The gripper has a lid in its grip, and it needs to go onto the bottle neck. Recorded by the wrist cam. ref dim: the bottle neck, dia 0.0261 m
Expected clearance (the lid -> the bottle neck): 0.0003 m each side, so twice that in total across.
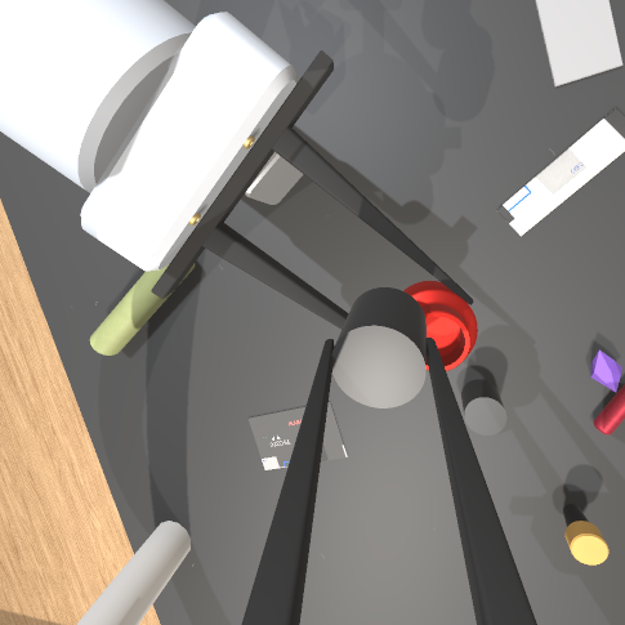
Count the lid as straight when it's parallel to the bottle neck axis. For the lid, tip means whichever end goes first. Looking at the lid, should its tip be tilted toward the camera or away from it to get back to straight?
away
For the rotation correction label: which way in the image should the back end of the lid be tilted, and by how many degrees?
Right, 7°
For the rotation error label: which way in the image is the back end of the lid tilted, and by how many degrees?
Left, 7°
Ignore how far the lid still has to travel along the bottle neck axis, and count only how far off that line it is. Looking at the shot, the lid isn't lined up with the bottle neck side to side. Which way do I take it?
Right
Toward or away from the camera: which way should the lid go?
Away from the camera
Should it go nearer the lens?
No
